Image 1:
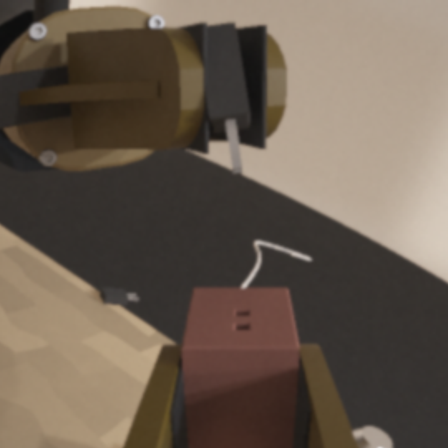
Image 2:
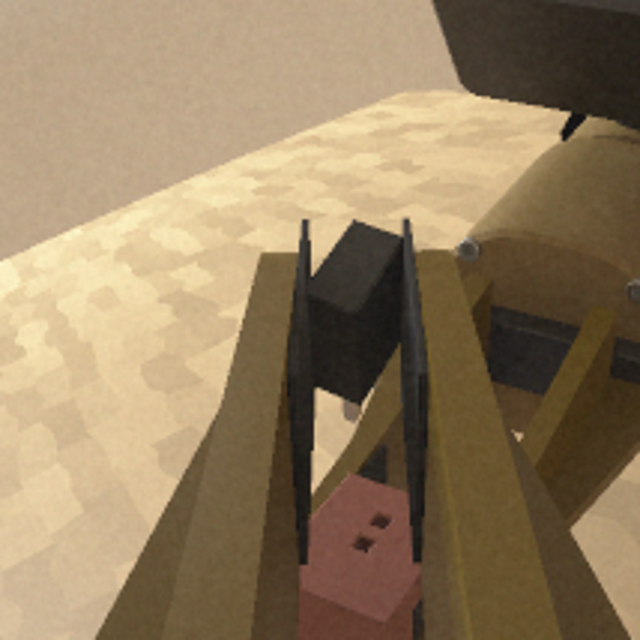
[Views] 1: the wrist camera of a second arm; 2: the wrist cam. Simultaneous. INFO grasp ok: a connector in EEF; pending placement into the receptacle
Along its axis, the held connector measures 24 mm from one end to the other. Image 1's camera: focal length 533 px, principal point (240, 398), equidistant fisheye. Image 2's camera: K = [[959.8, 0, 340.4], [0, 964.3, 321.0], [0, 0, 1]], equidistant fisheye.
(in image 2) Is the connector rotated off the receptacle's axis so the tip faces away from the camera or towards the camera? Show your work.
If it were straight, the connector would be seen about 54° from end-on
It's seen about 34° from end-on
Its rear end leans 54 - 34 = 20° towards the camera, so its tip points away from the camera
=> away
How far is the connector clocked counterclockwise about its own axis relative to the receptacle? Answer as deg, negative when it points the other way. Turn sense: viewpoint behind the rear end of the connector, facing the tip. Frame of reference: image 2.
1
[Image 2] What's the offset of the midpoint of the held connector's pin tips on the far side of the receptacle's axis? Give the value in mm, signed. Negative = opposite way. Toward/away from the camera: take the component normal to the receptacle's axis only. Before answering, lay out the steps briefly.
Image 2: tip at (362, 399), receptacle at (372, 531)
Image 1: tip at (237, 170), receptacle at (242, 318)
Let g be the gap along the axis, d the offset away from image 2's camera, and s the offset to the right in image 2
s ≈ -1.1 mm
In image 2 it looks 15.4 mm out along the axis: 0.72 g + 0.69 d = 15.4
In image 1 it looks 23.8 mm out along the axis: 0.89 g - 0.39 d - 0.22 s = 23.8
Solving: g = 24.9 mm, d = -3.6 mm
=> -3.6
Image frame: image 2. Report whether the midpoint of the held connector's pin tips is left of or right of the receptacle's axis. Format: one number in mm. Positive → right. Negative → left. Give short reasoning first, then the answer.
Tip at (362, 399), receptacle at (372, 531)
Gap along the axis ≈ 24.8 mm
Pushed straight in, it lands at (364, 550)
Its miss has a component of 8.4 px left
Scale that way ≈ 7.45 px/mm
Offset = 8.4 / 7.45 = 1.1 mm
=> -1.1
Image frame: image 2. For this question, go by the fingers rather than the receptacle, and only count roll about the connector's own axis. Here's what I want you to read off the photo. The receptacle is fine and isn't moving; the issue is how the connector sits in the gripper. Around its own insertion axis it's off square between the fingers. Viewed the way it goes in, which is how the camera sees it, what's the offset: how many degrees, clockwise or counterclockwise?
28 degrees clockwise
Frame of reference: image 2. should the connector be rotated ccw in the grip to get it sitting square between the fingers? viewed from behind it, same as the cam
yes
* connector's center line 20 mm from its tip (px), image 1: (220, 56)
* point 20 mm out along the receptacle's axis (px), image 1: (242, 205)
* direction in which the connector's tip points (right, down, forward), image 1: [0.14, 0.95, 0.28]
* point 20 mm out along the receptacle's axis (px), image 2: (372, 414)
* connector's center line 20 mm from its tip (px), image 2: (355, 288)
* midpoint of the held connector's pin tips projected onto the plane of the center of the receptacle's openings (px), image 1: (238, 309)
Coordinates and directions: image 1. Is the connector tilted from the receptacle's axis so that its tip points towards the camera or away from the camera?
towards
